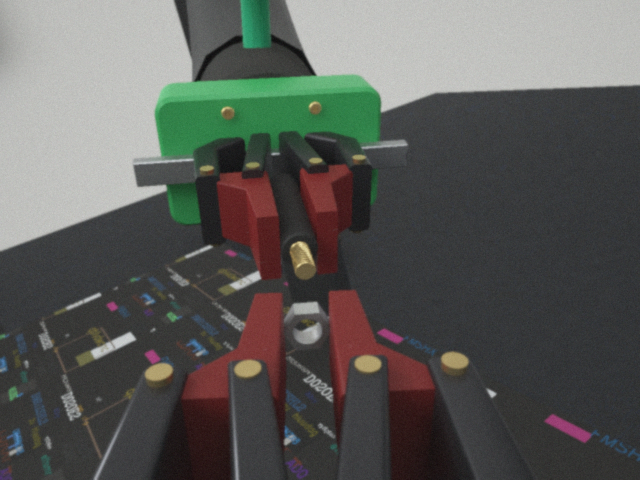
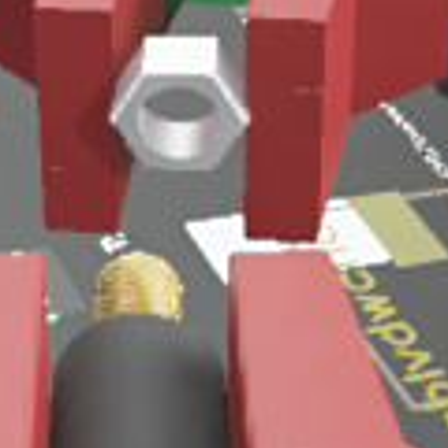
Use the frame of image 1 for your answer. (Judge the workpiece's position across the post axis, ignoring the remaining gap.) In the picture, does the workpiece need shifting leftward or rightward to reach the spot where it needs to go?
It needs shifting rightward.

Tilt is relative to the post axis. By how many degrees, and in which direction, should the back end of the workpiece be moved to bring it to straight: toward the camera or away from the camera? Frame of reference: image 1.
7°, away from the camera

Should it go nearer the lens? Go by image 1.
No

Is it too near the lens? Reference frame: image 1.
Yes

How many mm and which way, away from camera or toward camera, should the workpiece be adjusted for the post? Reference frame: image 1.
2.2 mm away from the camera.
